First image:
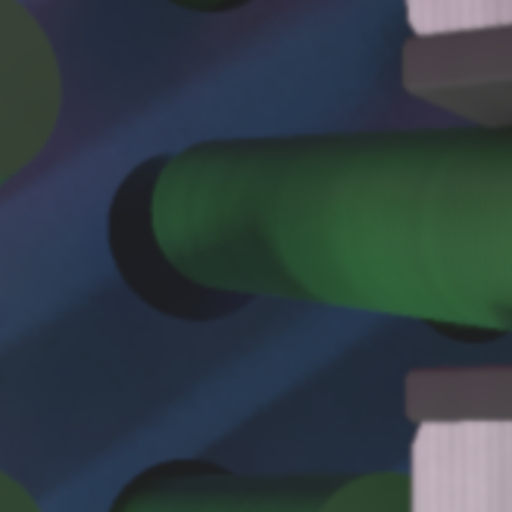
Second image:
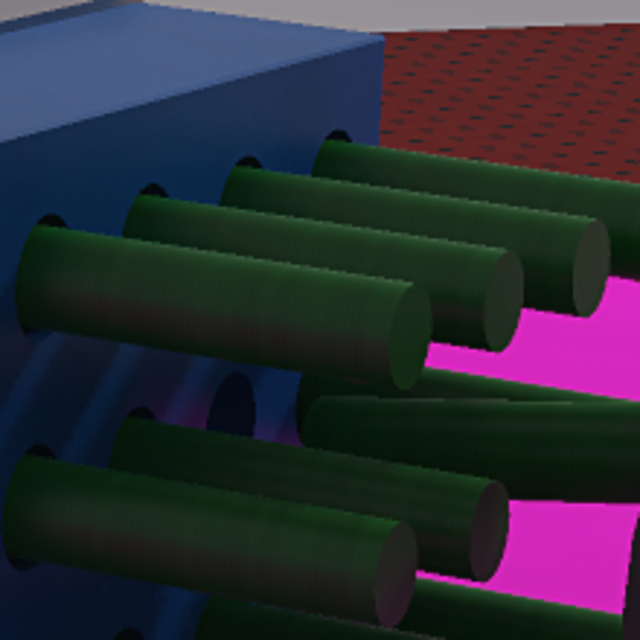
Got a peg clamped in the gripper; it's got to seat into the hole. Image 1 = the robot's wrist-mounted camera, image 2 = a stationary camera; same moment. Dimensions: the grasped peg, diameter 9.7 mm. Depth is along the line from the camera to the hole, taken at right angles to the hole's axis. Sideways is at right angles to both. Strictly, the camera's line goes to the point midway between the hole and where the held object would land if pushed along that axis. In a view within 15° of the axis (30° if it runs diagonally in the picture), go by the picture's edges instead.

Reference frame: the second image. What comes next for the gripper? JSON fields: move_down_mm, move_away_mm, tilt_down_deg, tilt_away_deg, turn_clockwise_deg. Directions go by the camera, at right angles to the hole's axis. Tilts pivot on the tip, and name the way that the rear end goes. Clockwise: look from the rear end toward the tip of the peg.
{"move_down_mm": 0.2, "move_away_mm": -0.9, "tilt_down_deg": 7, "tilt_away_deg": 6, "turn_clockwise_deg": 0}
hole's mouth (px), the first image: [193, 235]
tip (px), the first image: [223, 214]
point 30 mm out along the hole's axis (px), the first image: [349, 165]
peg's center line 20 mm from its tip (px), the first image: [357, 220]
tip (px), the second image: [324, 445]
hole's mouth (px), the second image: [230, 431]
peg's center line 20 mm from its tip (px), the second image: [504, 450]
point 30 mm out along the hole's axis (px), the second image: [509, 479]
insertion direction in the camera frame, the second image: [-0.85, -0.08, 0.53]
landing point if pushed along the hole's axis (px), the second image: [233, 429]
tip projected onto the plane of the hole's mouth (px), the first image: [181, 234]
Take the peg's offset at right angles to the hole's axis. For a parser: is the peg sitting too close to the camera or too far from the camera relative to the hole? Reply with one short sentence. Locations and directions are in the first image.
It is too close to the camera.
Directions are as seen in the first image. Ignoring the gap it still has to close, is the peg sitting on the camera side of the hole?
Yes
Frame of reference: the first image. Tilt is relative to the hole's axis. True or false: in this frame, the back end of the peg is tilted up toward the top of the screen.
False
